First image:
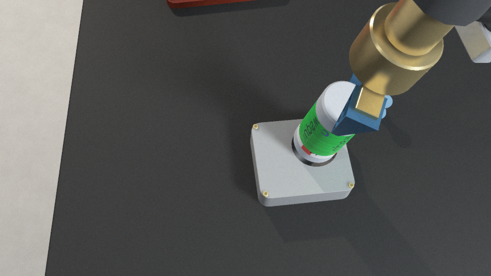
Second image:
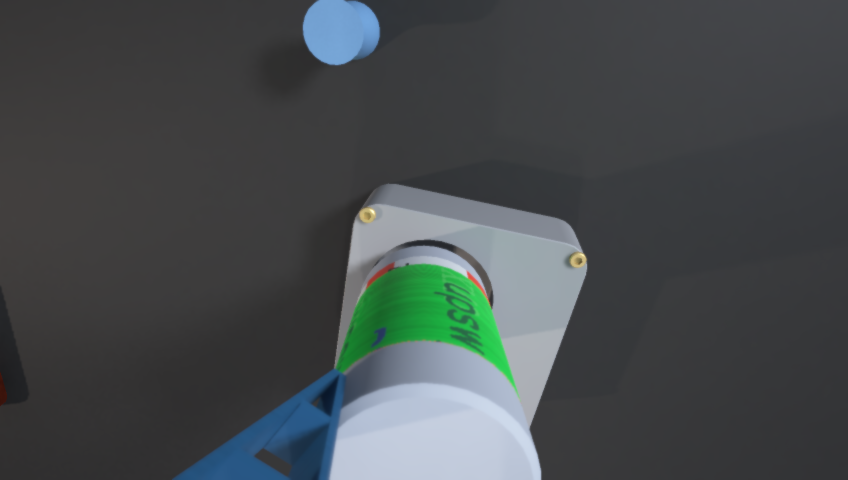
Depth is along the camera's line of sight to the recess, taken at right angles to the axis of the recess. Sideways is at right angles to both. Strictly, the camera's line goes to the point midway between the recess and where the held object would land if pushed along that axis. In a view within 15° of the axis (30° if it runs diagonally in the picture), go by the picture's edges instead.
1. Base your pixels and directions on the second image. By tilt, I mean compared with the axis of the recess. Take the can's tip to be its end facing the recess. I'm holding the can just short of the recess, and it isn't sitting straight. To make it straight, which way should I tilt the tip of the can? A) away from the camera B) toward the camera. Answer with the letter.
B
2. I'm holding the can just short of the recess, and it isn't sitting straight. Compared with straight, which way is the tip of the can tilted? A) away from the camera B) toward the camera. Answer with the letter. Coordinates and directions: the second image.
A
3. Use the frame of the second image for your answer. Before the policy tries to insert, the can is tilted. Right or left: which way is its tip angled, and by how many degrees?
Left, 5 degrees
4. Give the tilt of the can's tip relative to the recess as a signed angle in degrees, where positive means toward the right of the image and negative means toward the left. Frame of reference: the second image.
-5°
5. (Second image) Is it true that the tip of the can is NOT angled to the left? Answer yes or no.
no
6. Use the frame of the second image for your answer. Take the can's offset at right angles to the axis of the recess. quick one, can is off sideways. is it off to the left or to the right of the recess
to the left
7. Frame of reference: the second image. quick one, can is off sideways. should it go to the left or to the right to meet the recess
to the right
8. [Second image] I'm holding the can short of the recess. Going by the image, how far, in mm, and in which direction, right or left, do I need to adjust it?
1.8 mm, right
